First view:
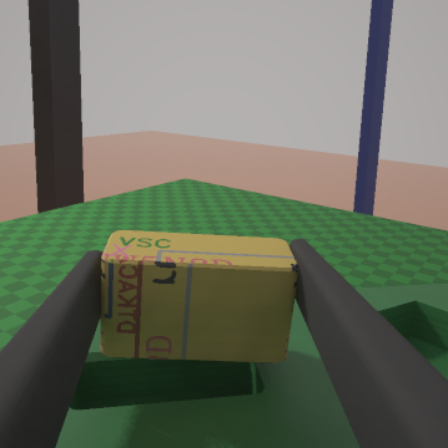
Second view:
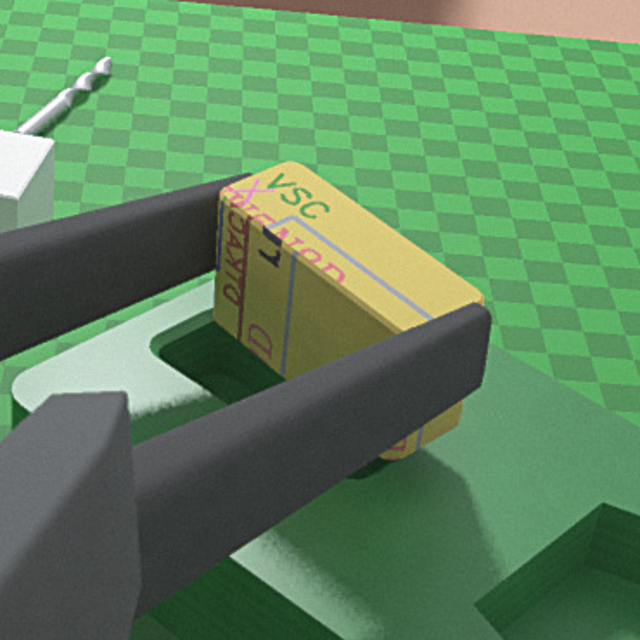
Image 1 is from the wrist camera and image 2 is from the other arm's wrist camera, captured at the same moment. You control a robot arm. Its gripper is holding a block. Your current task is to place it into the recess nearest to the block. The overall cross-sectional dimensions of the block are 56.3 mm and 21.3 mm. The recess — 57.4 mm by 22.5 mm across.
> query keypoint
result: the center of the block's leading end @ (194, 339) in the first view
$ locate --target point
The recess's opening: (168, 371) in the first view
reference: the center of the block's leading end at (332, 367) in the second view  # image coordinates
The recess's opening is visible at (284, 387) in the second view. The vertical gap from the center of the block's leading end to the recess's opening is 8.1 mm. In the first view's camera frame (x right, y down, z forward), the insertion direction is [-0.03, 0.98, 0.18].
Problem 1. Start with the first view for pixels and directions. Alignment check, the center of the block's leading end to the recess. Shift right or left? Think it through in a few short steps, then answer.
Bottom at (194, 339), recess at (168, 371)
Gap along the axis ≈ 8.1 mm
Pushed straight in, it lands at (193, 362)
Its miss has a component of 25.4 px right
Scale that way ≈ 3.19 px/mm
Offset = 25.4 / 3.19 = 8.0 mm
Final answer: left
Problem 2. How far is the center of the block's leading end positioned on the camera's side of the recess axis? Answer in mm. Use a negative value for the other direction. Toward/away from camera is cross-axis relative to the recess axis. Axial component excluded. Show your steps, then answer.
The first view: bottom at (194, 339), recess at (168, 371)
The second view: bottom at (332, 367), recess at (284, 387)
Let g be the gap along the axis, d the offset away from the first view's camera, and s the offset to the right in the first view
s ≈ 8.0 mm
In the first view it looks 9.3 mm out along the axis: 0.82 g + 0.58 d - 0.02 s = 9.3
In the second view it looks 9.1 mm across the axis (right is positive): 0.69 d + 0.72 s = 9.1
Solving: g = 8.1 mm, d = 4.8 mm
Final answer: -4.8
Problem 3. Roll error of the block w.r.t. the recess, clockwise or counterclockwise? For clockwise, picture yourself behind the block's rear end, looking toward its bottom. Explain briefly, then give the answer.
Across its bottom, its midline runs from (107, 335) to (279, 342)
Matched to the recess, that would run from (105, 342) to (277, 336)
So it's rolled about 6° clockwise
Final answer: clockwise
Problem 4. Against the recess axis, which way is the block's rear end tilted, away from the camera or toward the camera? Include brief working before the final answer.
Bottom at (194, 339)
30 mm back along its center line: (201, 253)
If it were straight, that would be at (196, 249)
The difference has a component of 3.0 px toward the camera
At about 1.24 px/mm, that's 3.0 / 1.24 = 2.4 mm
Its rear end leans asin(2.4 / 30) = 5° that way, so its bottom points away from the camera
Final answer: toward
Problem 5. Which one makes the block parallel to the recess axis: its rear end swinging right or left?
left
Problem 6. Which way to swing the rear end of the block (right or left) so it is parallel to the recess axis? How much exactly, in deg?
left, 3°
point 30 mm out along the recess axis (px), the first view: (169, 281)
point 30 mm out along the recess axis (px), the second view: (300, 265)
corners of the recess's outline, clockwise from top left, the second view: (149, 345), (223, 308), (425, 432), (354, 479)
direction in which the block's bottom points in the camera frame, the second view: [-0.07, 0.73, 0.68]
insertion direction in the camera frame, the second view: [-0.10, 0.79, 0.61]
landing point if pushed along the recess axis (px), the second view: (327, 399)
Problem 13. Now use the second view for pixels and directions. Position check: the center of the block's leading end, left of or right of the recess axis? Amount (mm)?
right, 9.1 mm
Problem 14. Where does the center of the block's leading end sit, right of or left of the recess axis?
right
